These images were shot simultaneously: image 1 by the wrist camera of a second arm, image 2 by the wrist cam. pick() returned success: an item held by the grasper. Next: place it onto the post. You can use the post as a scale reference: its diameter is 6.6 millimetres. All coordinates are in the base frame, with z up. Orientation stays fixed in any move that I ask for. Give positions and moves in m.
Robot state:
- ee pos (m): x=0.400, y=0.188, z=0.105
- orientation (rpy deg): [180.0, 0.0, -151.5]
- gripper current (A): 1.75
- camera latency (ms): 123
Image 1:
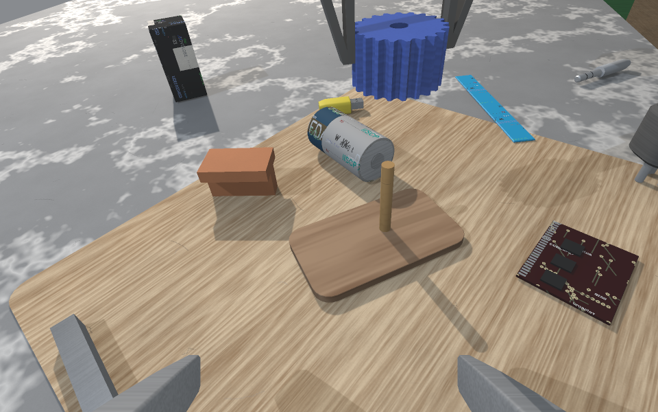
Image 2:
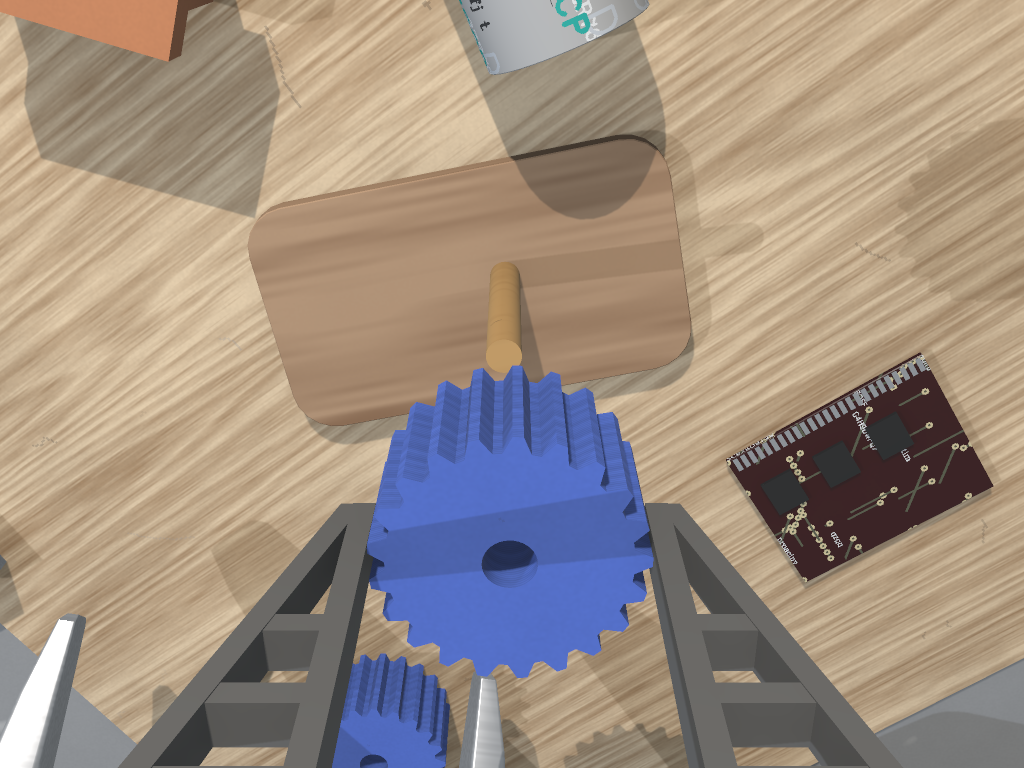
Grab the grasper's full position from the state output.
x=0.400, y=0.188, z=0.105

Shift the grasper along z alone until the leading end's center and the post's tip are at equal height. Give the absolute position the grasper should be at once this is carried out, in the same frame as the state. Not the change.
x=0.400, y=0.188, z=0.062
